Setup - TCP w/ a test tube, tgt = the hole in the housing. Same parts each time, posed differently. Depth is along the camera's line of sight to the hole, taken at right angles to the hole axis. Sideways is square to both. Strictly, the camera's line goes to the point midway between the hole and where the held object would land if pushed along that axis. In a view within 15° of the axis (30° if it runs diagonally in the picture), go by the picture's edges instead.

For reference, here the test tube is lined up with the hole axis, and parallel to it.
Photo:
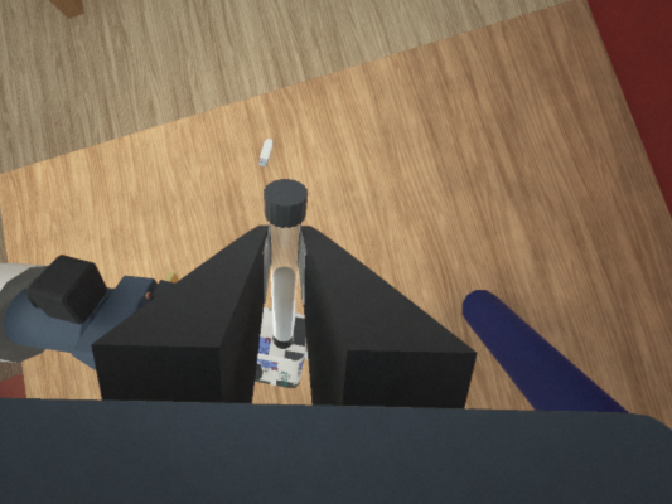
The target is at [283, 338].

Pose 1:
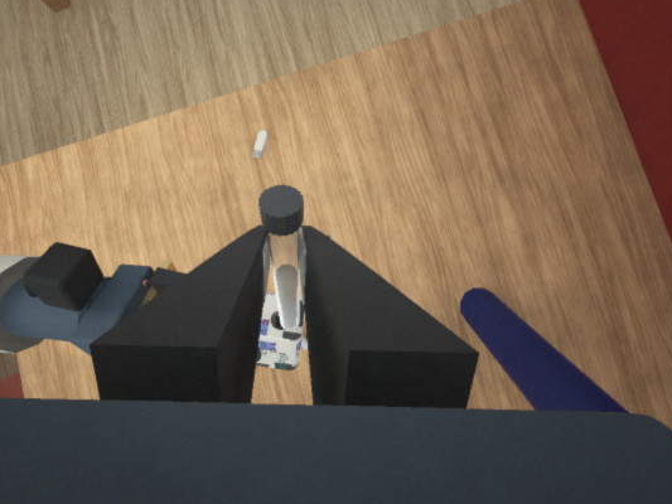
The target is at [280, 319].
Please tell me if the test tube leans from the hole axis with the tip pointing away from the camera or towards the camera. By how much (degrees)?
5° away

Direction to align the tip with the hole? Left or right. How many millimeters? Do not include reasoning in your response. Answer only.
5.5 mm left

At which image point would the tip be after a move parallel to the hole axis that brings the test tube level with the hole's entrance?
[289, 322]

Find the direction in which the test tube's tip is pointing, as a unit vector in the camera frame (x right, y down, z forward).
[0.05, 0.64, 0.77]

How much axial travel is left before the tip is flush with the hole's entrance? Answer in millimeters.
2.0 mm

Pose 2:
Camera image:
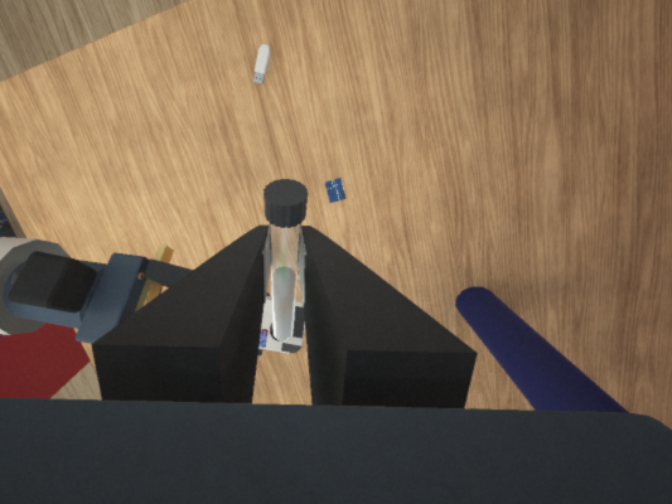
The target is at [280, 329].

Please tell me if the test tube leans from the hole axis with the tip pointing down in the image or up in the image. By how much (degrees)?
21° down

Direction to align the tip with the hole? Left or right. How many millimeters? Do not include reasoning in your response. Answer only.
1.8 mm left

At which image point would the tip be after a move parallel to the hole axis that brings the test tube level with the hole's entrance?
[283, 332]

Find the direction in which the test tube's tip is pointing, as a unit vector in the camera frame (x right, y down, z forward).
[-0.01, 0.71, 0.70]

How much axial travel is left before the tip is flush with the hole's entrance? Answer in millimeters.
Hard to tell when looking along the axis: about 0 to 9 mm. A side view would settle it.

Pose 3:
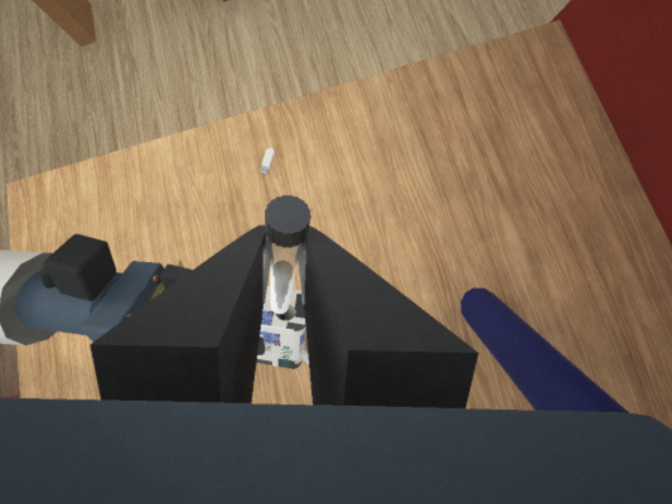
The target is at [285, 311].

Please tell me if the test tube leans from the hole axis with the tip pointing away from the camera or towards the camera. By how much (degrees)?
18° away

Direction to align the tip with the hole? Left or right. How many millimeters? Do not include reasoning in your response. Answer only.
3.4 mm right

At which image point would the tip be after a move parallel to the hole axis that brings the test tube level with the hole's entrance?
[279, 308]

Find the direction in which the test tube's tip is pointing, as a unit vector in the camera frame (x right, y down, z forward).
[-0.03, 0.52, 0.85]

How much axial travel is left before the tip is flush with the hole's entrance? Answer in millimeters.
4.3 mm

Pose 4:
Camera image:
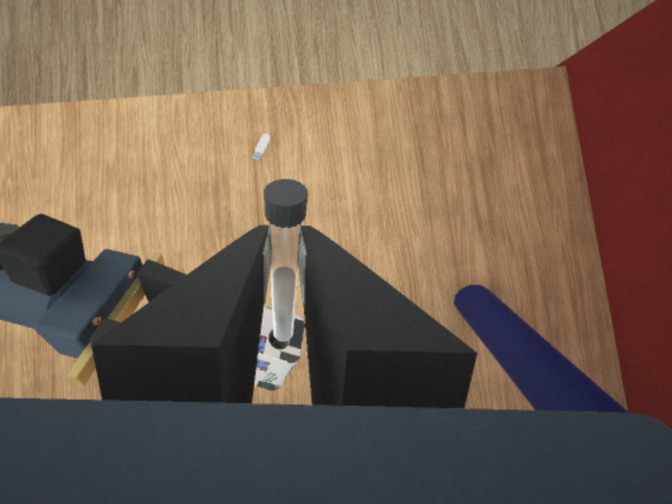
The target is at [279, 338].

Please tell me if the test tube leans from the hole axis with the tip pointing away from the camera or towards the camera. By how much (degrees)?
5° away

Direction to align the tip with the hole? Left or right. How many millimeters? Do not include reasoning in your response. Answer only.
0.6 mm left

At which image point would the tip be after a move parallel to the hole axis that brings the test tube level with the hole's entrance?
[282, 333]

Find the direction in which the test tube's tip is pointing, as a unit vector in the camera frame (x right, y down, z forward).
[-0.01, 0.71, 0.70]

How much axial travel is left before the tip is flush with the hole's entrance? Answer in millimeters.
1.6 mm

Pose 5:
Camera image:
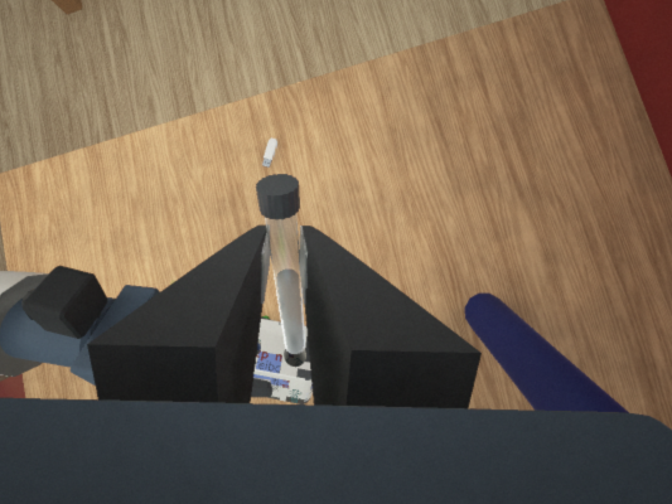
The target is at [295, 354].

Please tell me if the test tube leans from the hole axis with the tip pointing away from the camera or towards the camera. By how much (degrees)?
6° towards

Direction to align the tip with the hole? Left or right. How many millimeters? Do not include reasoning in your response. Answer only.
0.5 mm right

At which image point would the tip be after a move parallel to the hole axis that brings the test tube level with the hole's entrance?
[294, 349]

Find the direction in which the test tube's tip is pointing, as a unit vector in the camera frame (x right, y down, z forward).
[0.09, 0.78, 0.62]

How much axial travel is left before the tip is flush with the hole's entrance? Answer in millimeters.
6.1 mm

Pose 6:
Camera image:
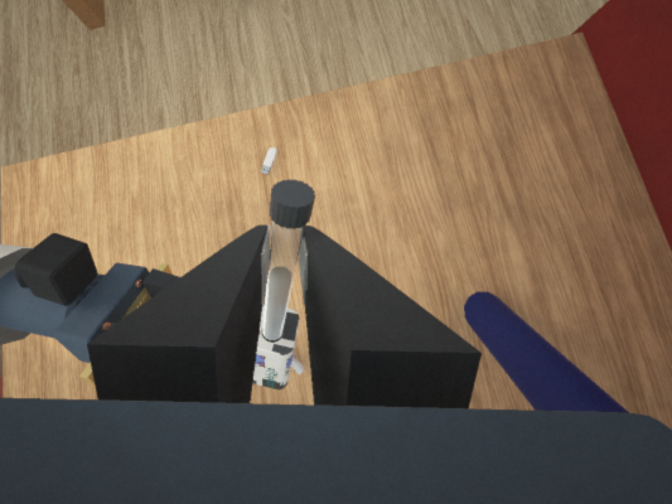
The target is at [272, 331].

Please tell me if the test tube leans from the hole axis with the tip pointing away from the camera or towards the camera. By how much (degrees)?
4° away

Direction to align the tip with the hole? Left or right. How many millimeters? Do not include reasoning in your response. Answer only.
0.0 mm

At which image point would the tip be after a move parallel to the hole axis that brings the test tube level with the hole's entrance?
[272, 331]

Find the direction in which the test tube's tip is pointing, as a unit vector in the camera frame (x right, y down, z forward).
[-0.09, 0.70, 0.71]

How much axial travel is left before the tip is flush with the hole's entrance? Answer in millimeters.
0.6 mm

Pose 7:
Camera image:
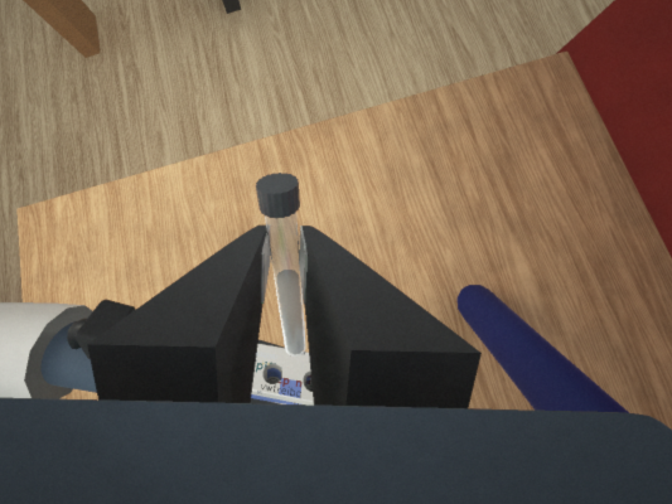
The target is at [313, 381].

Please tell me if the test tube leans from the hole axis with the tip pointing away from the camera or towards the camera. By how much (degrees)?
2° towards

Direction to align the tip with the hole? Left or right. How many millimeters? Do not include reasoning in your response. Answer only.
12.8 mm right

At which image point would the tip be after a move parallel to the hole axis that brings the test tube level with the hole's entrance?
[293, 376]

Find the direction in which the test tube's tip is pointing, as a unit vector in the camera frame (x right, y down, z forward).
[0.09, 0.79, 0.60]

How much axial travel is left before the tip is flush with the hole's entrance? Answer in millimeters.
38.0 mm
